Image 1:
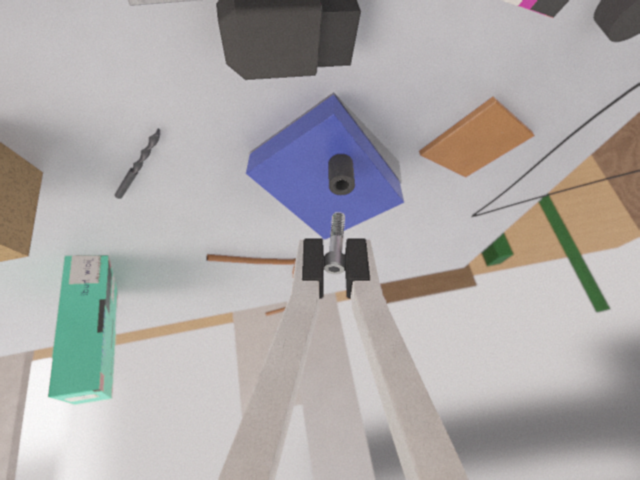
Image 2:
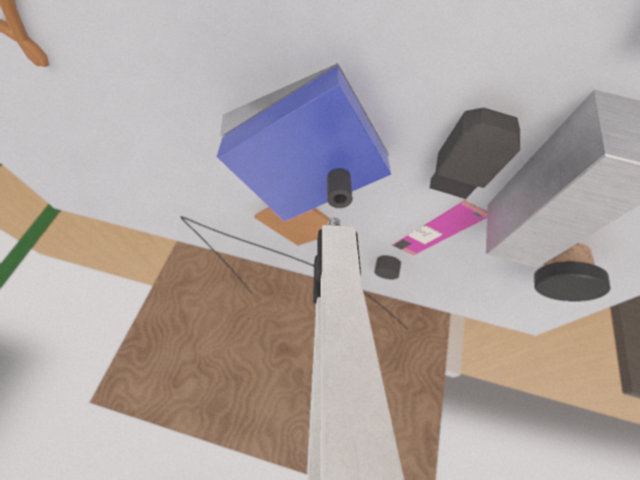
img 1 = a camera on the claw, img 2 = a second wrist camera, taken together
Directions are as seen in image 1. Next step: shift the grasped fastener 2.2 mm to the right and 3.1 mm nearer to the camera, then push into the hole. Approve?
No. Swing the grasped fastener's rear end 6 degrees to the right and 2 degrees nearer to the camera, pivoting on its leading end. Then make that move, and slide it straight in.

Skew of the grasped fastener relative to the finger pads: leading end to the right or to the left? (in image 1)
Right

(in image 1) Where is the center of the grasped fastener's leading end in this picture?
[338, 216]

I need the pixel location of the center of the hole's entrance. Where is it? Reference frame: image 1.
[341, 185]

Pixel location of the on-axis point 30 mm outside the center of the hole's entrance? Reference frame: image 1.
[344, 234]

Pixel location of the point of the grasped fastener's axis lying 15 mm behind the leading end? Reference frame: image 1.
[336, 243]

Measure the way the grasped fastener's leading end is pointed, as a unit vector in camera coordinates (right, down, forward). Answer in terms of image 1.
[0.10, -0.81, 0.58]

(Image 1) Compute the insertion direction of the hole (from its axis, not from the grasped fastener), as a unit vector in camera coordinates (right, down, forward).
[0.00, -0.78, 0.62]

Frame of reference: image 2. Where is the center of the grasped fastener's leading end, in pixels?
[334, 221]

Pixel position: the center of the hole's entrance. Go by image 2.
[339, 199]

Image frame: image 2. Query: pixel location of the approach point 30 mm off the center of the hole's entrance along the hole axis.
[342, 247]

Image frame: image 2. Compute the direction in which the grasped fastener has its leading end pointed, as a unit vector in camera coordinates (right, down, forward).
[0.04, -0.71, 0.70]

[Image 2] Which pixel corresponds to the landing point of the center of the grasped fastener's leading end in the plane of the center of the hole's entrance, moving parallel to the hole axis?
[333, 196]

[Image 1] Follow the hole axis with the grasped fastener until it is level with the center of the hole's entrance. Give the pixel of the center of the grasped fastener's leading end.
[337, 191]

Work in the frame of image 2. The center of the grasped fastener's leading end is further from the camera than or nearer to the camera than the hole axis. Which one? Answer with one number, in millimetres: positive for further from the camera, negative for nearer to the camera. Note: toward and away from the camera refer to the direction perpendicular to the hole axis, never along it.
-2.4
